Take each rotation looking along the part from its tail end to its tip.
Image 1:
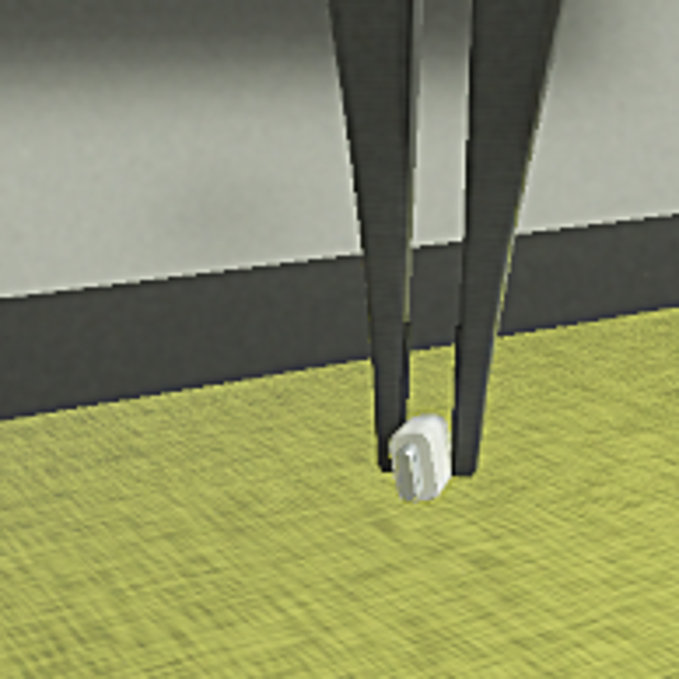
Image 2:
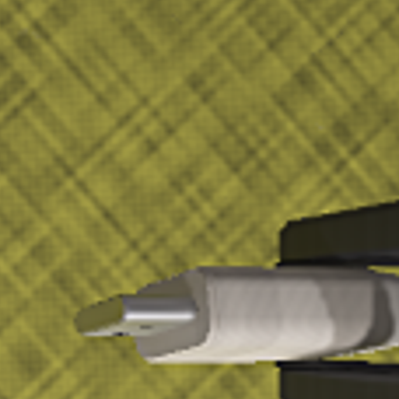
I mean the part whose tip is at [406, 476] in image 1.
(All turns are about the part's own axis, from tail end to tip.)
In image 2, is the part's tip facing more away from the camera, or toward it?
toward
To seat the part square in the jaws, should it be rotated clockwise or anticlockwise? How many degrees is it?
11° anticlockwise
